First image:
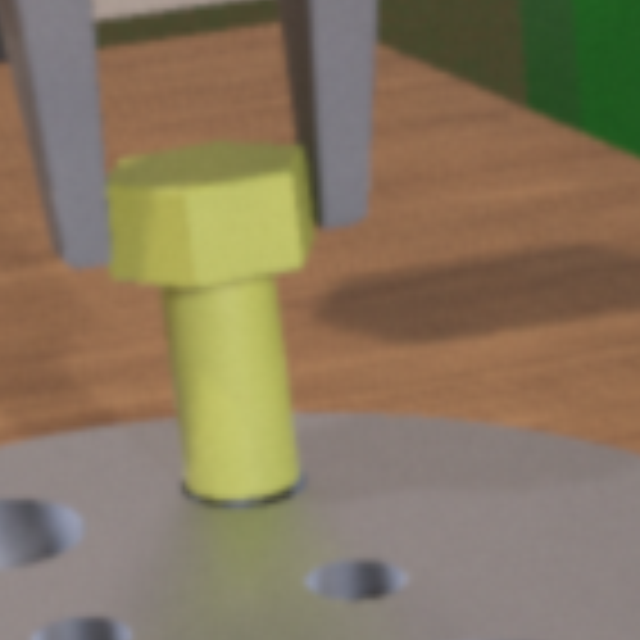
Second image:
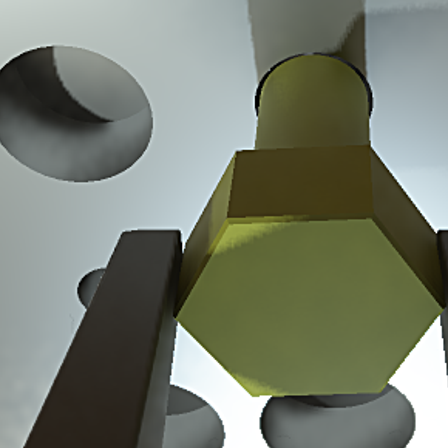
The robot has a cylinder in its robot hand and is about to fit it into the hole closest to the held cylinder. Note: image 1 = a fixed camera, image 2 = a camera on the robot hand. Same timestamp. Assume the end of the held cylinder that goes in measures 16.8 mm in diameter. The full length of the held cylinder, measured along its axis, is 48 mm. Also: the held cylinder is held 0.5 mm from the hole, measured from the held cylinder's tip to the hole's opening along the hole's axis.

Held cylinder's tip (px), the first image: [242, 478]
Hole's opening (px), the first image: [243, 483]
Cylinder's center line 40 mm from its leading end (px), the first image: [208, 216]
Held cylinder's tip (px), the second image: [313, 102]
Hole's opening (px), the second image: [313, 103]
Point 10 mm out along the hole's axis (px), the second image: [314, 140]
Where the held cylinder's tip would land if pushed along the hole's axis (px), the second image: [313, 100]
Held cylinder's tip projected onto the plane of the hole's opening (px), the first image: [242, 482]
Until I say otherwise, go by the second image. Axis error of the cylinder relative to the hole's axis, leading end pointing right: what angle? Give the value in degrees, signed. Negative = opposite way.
1
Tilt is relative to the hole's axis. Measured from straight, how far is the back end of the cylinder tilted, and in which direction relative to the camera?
2°, toward the camera
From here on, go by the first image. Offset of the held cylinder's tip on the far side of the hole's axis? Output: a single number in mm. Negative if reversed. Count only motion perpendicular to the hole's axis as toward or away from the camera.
0.6
